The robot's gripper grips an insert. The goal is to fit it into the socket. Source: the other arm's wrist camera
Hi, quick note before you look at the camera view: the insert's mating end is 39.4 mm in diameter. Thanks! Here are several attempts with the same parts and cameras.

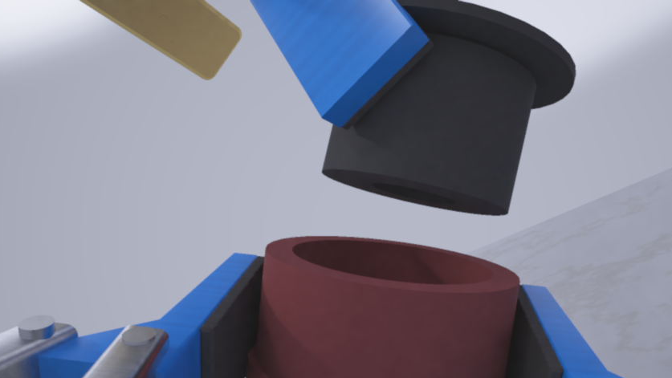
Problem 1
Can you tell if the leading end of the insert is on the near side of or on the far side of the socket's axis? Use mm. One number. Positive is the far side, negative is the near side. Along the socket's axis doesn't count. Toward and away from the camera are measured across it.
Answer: -0.4
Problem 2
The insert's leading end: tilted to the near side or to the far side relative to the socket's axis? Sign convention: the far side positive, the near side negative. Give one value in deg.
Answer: -9
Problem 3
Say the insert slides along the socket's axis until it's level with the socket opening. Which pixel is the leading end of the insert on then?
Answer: [404, 260]

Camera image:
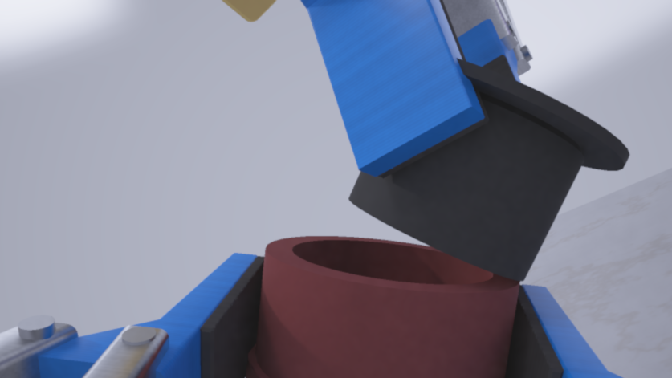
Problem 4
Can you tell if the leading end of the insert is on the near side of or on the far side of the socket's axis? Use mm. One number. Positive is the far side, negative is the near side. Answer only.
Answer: -1.8
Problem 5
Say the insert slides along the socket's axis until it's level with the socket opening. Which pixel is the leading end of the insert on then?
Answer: [431, 265]

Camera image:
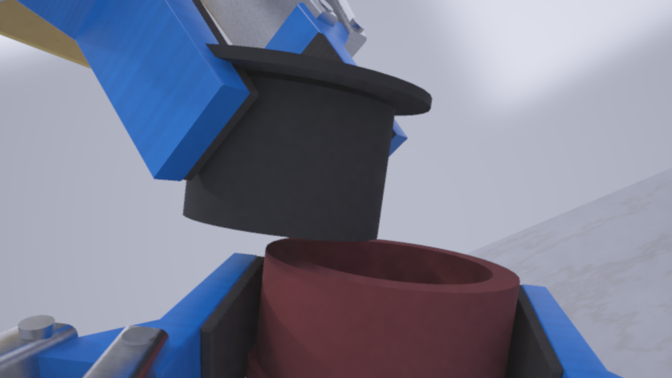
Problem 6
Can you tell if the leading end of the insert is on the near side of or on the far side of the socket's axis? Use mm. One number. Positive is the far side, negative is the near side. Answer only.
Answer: -1.5
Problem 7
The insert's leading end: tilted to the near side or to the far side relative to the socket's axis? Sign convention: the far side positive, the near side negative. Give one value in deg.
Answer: -2
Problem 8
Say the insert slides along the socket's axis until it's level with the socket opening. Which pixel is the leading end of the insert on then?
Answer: [281, 247]

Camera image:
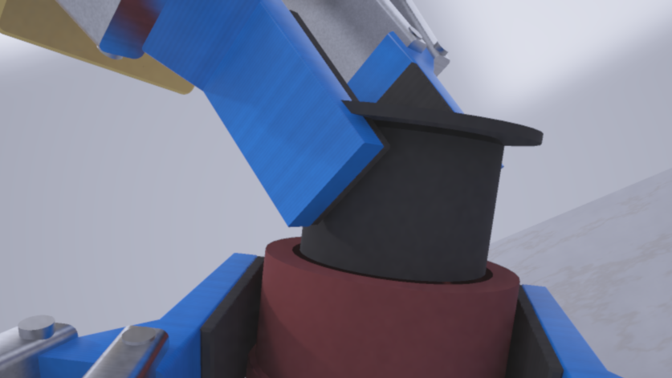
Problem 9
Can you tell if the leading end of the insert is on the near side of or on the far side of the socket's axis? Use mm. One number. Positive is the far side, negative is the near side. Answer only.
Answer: 0.0
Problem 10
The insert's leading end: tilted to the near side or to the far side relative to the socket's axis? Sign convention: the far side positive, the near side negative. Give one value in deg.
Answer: 0
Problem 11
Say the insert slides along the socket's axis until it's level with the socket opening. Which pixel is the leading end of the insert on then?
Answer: [392, 258]

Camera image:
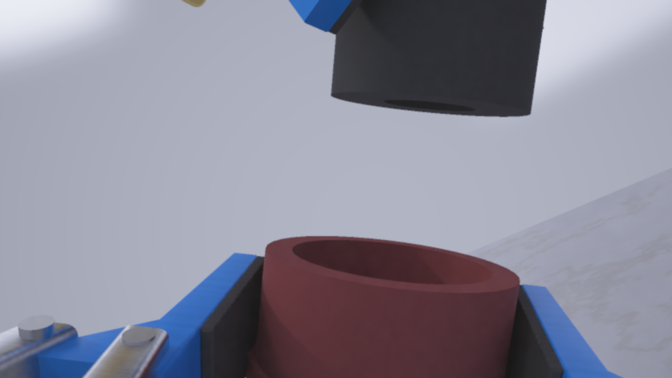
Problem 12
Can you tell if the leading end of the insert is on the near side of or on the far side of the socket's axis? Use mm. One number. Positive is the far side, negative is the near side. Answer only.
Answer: -3.1
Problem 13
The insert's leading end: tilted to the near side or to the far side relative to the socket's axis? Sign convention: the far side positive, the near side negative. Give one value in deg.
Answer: 2
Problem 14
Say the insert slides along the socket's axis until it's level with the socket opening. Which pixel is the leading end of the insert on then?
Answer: [408, 263]

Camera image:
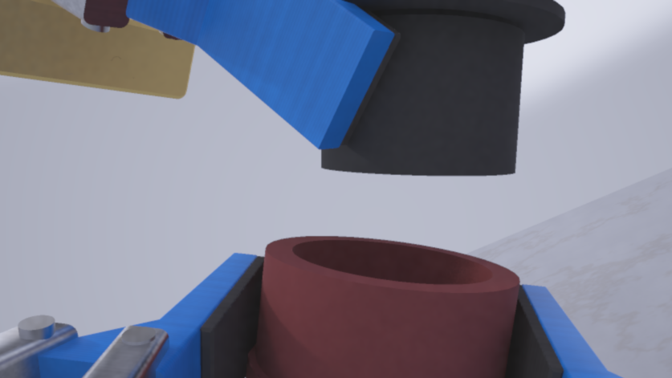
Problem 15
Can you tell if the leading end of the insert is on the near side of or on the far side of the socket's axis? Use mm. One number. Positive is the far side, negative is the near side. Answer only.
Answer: -1.4
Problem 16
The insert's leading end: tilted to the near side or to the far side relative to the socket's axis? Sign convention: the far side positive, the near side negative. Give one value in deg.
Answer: 3
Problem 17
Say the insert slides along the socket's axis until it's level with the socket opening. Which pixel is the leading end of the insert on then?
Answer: [404, 261]

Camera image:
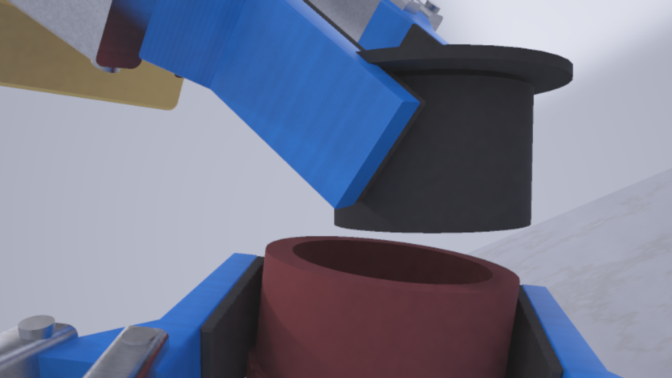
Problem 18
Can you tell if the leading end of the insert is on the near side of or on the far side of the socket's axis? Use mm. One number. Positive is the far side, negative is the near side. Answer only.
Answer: -3.2
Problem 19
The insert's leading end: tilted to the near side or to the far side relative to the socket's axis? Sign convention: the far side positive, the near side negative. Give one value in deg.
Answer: -1
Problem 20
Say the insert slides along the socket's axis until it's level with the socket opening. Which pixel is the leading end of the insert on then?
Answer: [424, 265]

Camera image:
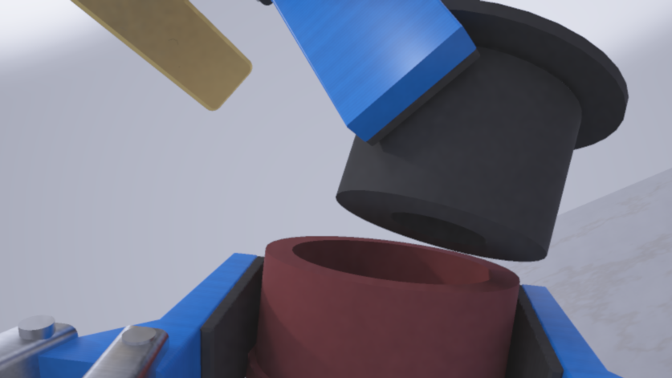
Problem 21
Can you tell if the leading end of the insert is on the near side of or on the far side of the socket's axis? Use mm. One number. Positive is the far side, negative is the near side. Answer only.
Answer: -13.9
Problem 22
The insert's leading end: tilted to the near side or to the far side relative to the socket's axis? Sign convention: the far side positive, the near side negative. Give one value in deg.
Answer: -17
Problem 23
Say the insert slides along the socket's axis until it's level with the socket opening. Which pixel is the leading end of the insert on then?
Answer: [431, 277]
